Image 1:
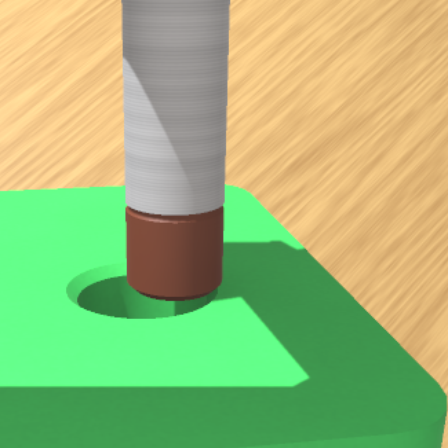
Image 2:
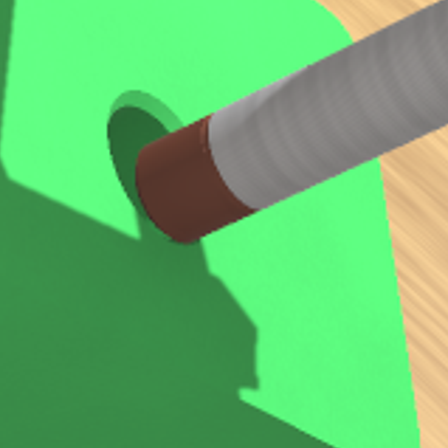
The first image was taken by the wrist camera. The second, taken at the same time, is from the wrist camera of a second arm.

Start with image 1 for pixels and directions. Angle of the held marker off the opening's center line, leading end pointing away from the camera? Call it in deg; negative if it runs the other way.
-0.3
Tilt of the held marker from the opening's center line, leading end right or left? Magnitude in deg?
right, 0.5 degrees
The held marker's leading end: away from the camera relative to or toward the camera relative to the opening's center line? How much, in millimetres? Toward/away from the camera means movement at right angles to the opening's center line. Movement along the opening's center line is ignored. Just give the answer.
away, 0.4 mm
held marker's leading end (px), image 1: [174, 285]
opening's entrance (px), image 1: [142, 287]
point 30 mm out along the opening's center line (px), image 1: [141, 60]
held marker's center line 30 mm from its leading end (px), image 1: [175, 57]
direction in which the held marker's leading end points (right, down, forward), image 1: [0.01, 0.92, 0.39]
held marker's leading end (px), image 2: [163, 196]
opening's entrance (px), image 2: [161, 167]
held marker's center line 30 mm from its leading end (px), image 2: [368, 98]
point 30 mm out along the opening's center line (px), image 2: [363, 69]
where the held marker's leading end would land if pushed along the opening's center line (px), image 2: [162, 197]
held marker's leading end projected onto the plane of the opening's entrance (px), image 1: [174, 286]
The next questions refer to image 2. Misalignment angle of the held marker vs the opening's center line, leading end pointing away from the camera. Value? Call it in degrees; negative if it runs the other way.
-0.5
